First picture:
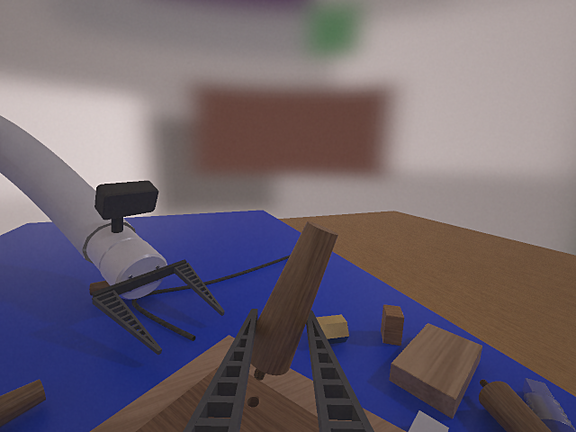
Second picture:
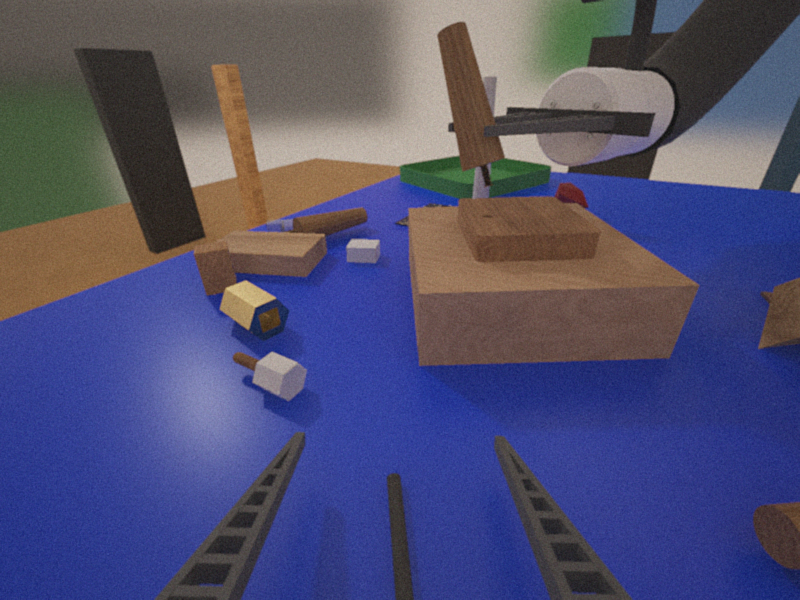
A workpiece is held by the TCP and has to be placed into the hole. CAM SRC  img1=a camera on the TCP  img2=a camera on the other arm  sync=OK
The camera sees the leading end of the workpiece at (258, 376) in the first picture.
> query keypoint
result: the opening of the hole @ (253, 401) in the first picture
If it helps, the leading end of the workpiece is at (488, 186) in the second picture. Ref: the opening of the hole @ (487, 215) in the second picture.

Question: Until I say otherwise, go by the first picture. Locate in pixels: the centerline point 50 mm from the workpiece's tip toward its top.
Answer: (293, 296)
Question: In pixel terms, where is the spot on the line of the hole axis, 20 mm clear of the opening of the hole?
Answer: (252, 370)
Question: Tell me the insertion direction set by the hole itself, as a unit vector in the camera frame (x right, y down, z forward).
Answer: [-0.02, 0.98, 0.20]
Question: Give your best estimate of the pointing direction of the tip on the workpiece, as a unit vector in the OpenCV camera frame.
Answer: [-0.38, 0.92, 0.12]
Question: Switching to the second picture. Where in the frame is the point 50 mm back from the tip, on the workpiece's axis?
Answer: (468, 102)
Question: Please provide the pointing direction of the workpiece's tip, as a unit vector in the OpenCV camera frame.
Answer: [0.29, 0.92, 0.24]
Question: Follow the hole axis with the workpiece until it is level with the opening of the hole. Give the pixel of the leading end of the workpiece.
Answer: (486, 214)
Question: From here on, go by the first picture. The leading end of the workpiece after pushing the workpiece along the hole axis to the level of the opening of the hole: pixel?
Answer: (258, 403)
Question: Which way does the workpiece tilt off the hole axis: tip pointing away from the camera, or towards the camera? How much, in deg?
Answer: Towards, 2.0 degrees
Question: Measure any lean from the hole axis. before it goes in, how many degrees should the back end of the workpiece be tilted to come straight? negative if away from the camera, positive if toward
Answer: +2.0°
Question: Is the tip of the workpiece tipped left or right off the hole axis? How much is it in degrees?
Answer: Left, 21.5 degrees
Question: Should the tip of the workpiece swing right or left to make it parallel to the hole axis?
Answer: Right
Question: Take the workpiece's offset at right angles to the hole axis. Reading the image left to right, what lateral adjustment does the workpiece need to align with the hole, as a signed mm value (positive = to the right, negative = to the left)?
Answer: -3.0 mm
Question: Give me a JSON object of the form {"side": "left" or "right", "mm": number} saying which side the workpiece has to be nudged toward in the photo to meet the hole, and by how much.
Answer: {"side": "left", "mm": 3.0}
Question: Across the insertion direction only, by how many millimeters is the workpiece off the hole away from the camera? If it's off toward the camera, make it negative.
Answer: -2.0 mm
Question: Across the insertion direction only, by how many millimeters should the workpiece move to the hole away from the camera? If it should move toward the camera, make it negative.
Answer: +2.0 mm
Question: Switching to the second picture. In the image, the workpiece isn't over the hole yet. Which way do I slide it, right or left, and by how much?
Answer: Right, 1.3 mm
